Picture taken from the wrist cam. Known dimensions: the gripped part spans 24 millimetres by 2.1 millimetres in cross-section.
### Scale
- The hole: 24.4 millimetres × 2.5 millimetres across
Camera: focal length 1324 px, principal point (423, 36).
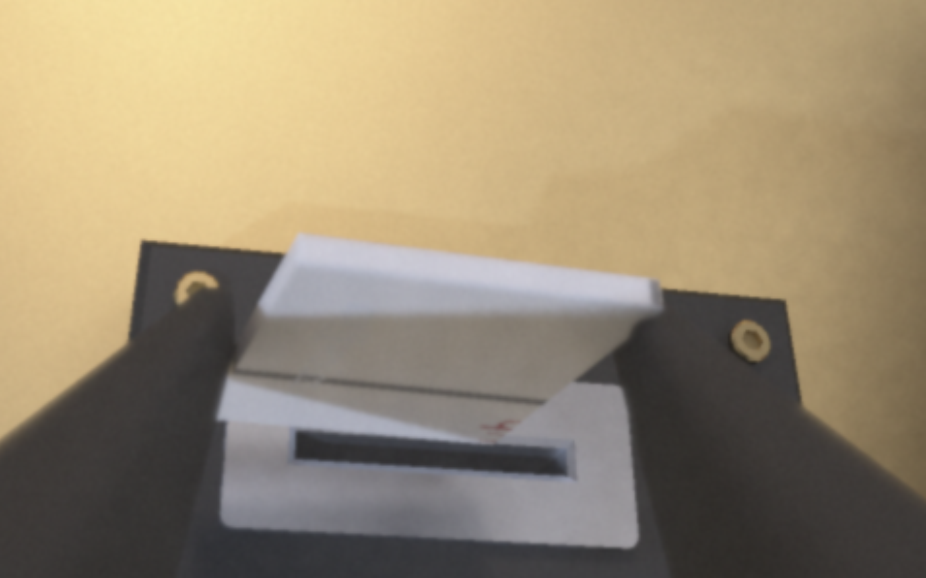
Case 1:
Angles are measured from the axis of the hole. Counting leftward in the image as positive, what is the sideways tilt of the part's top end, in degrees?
-4°
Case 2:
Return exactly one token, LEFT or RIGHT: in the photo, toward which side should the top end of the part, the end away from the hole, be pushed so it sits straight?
LEFT
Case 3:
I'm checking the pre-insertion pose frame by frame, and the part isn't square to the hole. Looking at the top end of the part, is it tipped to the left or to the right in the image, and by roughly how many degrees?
To the right, about 4°
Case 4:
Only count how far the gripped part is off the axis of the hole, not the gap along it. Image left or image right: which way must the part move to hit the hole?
Image right
